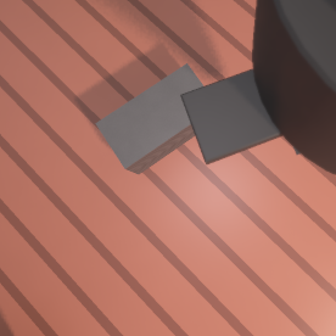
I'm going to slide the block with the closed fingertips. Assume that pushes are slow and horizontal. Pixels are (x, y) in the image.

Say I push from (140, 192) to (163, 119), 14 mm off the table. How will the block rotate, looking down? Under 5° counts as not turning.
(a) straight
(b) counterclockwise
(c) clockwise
c
